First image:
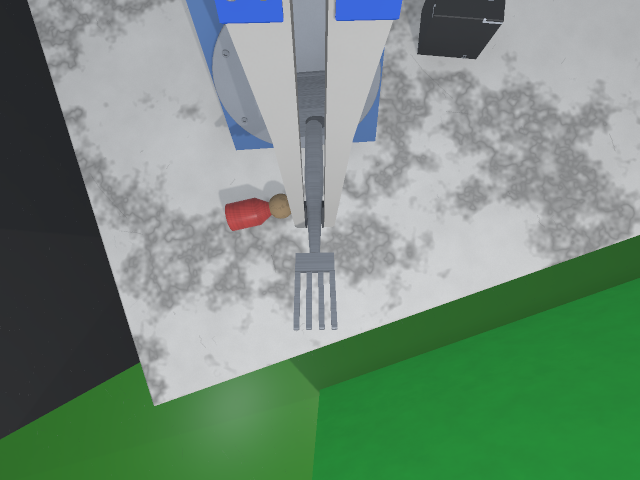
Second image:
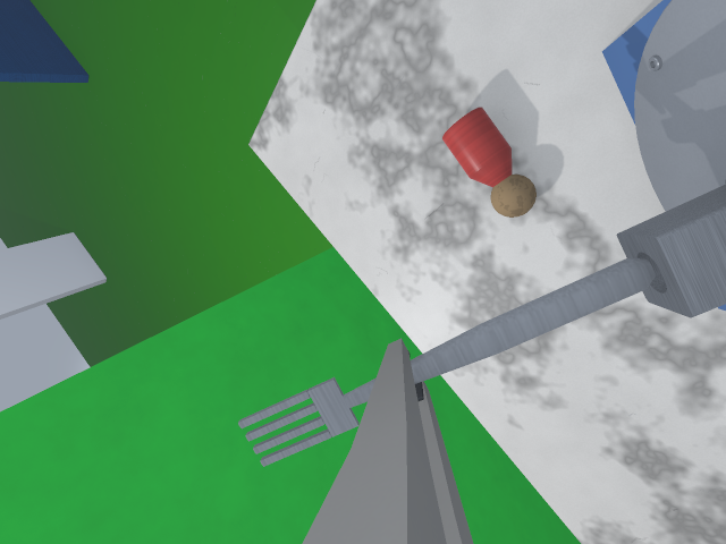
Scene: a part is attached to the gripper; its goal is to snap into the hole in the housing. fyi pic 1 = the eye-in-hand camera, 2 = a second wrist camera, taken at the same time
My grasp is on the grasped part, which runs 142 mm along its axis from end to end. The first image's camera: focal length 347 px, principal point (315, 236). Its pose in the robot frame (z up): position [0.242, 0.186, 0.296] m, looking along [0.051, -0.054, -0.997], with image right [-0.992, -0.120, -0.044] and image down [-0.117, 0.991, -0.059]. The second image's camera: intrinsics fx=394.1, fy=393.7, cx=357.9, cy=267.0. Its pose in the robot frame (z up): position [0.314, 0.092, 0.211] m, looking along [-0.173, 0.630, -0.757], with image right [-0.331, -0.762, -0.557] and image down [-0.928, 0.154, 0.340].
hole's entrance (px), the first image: (316, 122)
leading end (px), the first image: (313, 122)
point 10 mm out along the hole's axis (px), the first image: (316, 132)
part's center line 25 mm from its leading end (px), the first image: (313, 147)
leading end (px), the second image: (648, 268)
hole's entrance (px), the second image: (651, 272)
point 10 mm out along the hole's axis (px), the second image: (618, 286)
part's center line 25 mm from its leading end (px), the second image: (569, 303)
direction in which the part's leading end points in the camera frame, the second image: [0.89, -0.44, -0.13]
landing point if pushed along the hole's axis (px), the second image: (649, 268)
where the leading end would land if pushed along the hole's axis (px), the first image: (313, 122)
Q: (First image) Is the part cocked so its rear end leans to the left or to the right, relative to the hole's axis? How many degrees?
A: 1° left
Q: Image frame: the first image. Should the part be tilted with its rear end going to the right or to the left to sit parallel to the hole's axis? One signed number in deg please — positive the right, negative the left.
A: +1
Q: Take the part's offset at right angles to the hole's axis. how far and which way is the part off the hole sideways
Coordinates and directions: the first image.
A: 2 mm left
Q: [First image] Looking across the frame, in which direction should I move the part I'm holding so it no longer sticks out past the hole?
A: To the right.
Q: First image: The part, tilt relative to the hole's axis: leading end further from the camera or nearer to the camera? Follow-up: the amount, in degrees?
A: 2° further
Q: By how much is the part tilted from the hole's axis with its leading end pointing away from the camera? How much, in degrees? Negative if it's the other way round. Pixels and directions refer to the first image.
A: +2
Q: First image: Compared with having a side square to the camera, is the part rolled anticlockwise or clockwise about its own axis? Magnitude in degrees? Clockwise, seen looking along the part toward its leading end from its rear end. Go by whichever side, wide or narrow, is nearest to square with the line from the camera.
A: 1° anticlockwise
